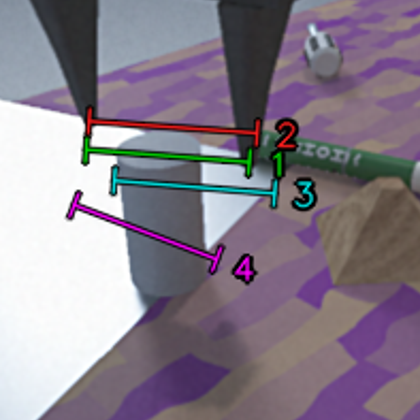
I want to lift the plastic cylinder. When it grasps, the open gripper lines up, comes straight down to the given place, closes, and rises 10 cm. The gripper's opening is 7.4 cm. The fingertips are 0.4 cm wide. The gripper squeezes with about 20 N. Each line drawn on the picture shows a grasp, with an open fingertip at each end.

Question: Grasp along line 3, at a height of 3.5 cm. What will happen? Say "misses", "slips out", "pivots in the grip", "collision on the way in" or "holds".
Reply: slips out
